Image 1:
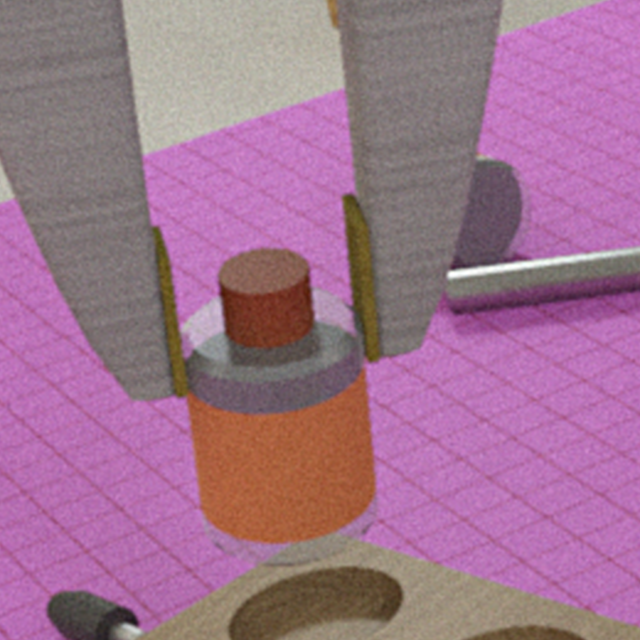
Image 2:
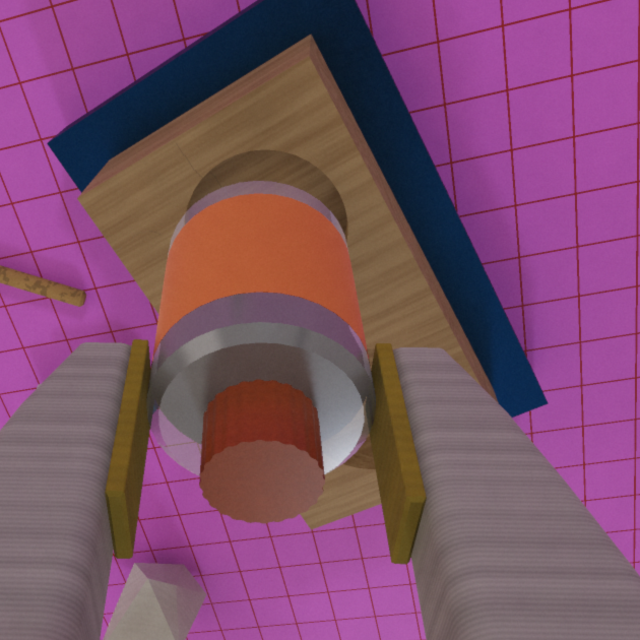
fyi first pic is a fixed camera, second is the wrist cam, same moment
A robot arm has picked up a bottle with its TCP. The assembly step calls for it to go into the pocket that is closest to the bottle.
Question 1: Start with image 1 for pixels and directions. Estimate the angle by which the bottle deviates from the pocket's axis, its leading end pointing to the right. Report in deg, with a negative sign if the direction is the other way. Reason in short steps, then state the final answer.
Leading end at x=291, y=520
50 mm back along its center line: x=267, y=306
If it were straight, that would be at x=237, y=293
The difference has a component of 25.6 px to the right
At about 5.3 px/mm, that's 25.6 / 5.3 = 4.8 mm
Its tail end leans asin(4.8 / 50) = 6° that way, so its leading end points to the left
Answer: -6
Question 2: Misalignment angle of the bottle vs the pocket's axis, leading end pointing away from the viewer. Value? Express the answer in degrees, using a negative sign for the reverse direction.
9
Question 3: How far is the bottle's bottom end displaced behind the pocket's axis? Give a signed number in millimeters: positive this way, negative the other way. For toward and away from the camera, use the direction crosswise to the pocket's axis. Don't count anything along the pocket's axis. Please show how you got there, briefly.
Image 1: leading end at x=291, y=520, pocket at x=315, y=611
Image 2: leading end at x=257, y=257, pocket at x=265, y=231
Let g be the gap along the axis, d the offset away from image 1's camera, and s the offset to the right in image 1
s ≈ -0.5 mm
In image 1 it looks 18.8 mm out along the axis: 0.88 g + 0.47 d = 18.8
In image 2 it looks 5.1 mm out along the axis: 0.36 g - 0.93 d - 0.06 s = 5.1
Solving: g = 20.1 mm, d = 2.3 mm
Answer: 2.3
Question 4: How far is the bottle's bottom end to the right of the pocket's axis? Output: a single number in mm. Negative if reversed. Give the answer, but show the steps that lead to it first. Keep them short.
Leading end at x=291, y=520, pocket at x=315, y=611
Gap along the axis ≈ 20.1 mm
Pushed straight in, it lands at x=312, y=606
Its miss has a component of 2.3 px to the left
Scale that way ≈ 5.04 px/mm
Offset = 2.3 / 5.04 = 0.5 mm
Answer: -0.5
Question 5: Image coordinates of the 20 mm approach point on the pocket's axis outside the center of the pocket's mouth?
x=295, y=524
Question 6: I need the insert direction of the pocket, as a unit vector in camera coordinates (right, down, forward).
[0.14, 0.91, 0.40]
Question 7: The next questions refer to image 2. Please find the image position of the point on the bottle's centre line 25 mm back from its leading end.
x=259, y=336
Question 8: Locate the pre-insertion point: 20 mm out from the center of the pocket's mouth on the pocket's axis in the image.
x=259, y=268
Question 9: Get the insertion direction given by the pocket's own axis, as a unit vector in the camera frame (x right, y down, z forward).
[0.11, -0.51, 0.85]
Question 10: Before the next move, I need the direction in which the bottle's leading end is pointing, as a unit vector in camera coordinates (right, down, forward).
[0.02, -0.65, 0.76]
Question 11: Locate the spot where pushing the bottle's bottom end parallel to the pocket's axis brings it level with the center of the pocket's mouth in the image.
x=264, y=221
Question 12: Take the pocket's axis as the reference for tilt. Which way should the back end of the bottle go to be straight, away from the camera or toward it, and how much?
Toward the camera, 9 degrees.
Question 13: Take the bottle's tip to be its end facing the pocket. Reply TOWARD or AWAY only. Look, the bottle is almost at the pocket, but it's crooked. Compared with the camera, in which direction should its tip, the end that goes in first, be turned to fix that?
AWAY
